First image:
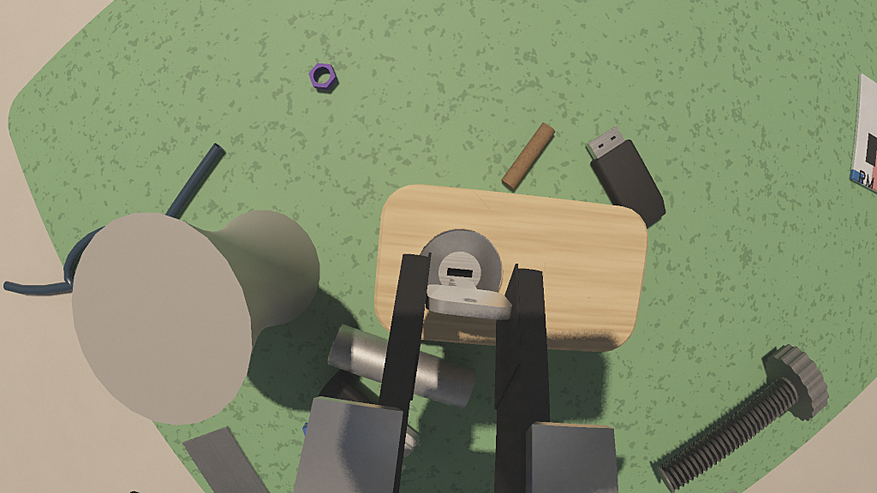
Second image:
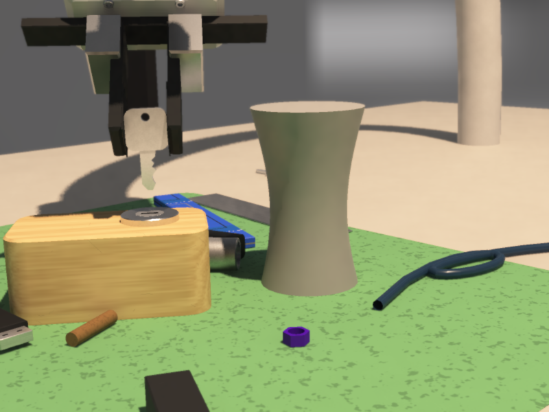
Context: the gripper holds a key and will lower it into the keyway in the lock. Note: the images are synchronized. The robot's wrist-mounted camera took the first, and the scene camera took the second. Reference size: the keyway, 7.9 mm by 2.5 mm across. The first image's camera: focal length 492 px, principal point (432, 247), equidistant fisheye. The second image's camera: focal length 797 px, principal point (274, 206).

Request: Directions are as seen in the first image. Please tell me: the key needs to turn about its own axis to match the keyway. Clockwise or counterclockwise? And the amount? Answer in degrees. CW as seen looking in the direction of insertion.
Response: counterclockwise, 2 degrees
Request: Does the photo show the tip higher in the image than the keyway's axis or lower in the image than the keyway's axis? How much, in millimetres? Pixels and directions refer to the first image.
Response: lower, 0.5 mm
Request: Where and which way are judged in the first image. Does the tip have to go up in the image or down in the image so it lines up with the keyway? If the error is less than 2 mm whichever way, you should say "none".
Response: none
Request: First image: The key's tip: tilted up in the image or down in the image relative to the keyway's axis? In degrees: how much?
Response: down, 1 degree
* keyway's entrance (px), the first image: (459, 272)
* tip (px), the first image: (458, 280)
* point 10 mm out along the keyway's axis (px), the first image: (461, 278)
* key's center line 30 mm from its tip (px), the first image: (467, 302)
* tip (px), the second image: (150, 189)
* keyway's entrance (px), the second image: (149, 213)
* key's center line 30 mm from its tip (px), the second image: (146, 125)
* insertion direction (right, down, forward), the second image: [0.02, 0.98, 0.22]
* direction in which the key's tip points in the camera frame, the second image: [0.03, 0.97, 0.24]
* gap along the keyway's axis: 11.0 mm
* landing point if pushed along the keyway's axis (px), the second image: (151, 212)
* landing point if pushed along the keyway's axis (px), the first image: (456, 274)
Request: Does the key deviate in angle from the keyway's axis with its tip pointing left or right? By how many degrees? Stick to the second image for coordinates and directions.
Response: right, 1 degree
